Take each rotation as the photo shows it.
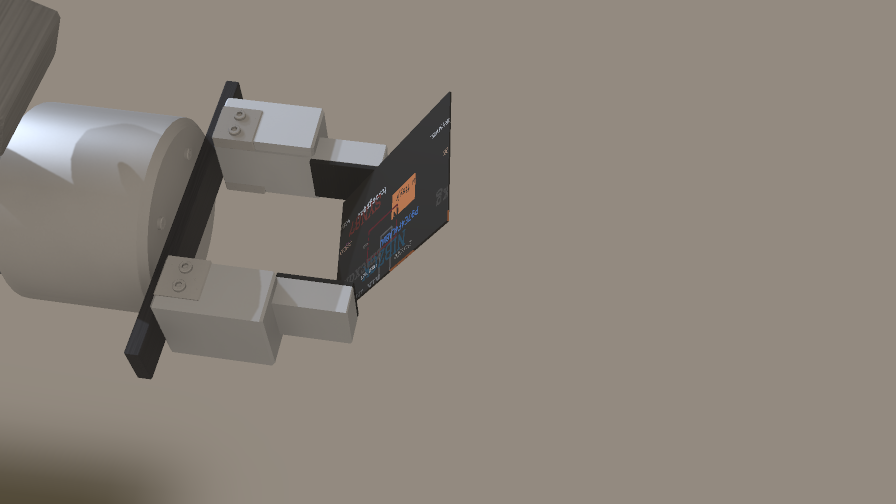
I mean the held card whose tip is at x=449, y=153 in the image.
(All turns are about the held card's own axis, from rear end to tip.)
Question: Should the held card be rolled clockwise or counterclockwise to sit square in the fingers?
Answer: Clockwise

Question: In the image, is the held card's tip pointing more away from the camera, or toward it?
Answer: Toward

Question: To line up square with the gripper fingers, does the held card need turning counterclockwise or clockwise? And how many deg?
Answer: 8.5° clockwise
